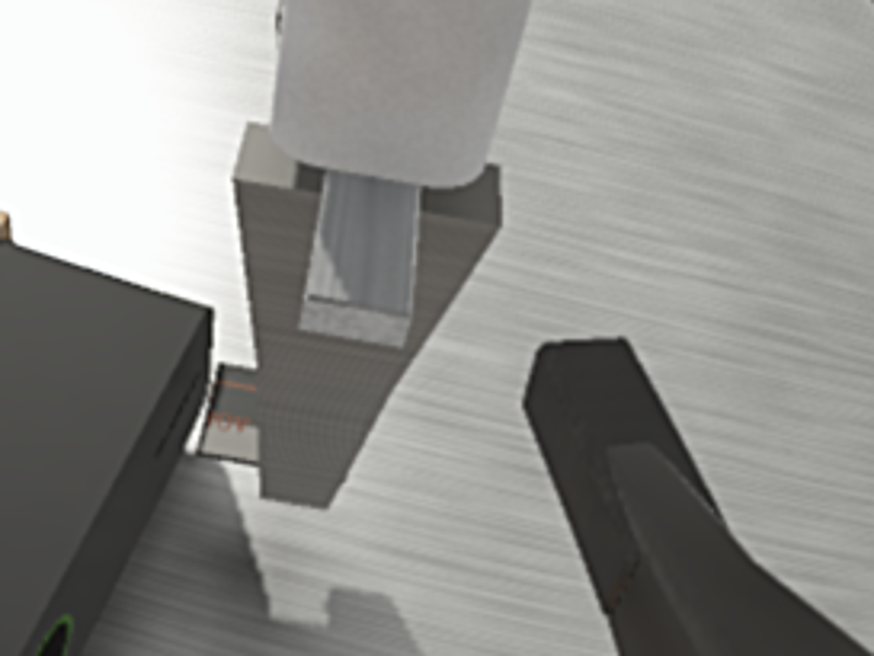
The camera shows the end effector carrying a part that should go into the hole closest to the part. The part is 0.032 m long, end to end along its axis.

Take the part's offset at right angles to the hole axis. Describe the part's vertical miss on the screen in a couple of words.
Too far up
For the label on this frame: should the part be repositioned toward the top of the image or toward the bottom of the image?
Bottom
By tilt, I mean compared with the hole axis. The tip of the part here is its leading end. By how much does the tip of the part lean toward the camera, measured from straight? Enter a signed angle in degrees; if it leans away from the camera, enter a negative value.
7°
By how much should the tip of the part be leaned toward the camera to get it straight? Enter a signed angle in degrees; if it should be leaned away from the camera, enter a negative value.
-7°
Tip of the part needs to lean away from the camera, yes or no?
Yes
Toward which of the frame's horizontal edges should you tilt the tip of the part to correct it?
Toward the top edge
